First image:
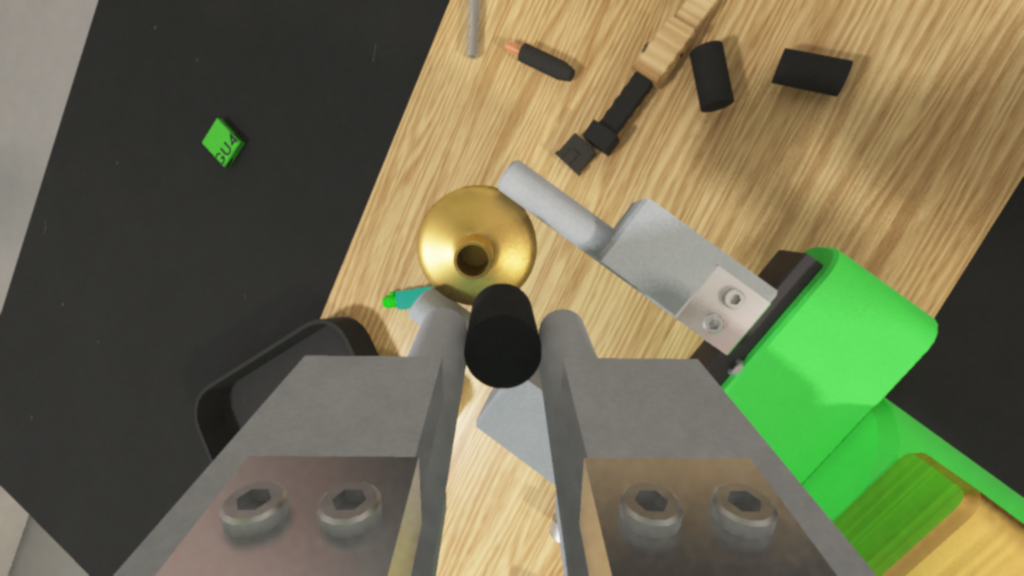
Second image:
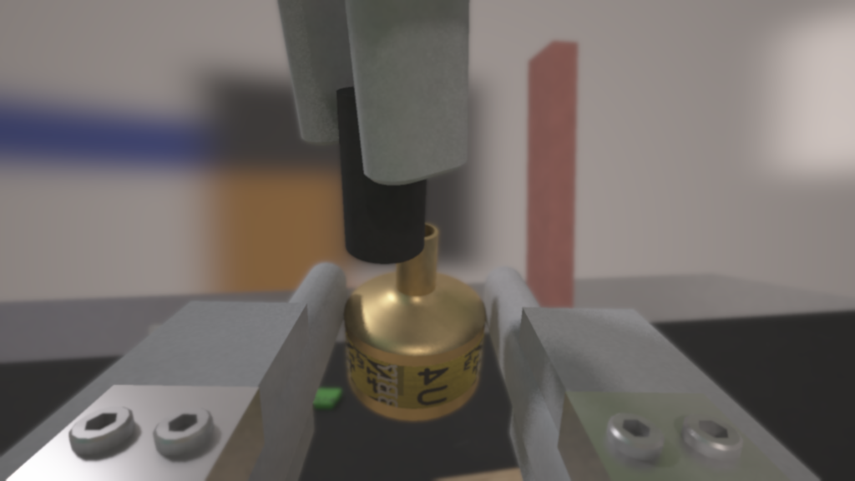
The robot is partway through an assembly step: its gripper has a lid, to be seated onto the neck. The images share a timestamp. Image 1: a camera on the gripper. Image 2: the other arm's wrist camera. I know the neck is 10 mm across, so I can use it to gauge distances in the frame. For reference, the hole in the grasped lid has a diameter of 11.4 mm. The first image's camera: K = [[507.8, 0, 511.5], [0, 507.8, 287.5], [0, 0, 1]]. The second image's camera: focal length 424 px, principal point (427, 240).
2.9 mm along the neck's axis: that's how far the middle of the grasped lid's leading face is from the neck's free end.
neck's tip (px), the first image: (472, 260)
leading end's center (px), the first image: (501, 312)
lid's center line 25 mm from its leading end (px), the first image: (502, 345)
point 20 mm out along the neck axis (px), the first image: (466, 276)
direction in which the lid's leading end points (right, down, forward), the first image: [-0.03, -0.23, 0.97]
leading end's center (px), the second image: (384, 245)
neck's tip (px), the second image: (417, 230)
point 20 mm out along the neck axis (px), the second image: (419, 144)
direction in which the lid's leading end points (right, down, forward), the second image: [-0.04, 0.89, 0.46]
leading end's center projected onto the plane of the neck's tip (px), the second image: (385, 258)
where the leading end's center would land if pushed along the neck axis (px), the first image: (501, 309)

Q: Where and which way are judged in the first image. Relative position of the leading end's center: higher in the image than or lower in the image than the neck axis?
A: lower

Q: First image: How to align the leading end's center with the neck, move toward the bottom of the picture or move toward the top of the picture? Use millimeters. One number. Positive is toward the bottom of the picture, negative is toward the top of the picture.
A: -13.1

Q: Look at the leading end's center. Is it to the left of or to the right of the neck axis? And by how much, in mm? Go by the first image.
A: right, 7.5 mm

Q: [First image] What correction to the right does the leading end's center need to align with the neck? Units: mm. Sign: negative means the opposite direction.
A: -7.5

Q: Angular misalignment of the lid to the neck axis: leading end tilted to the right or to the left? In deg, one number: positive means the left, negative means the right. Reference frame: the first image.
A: 1
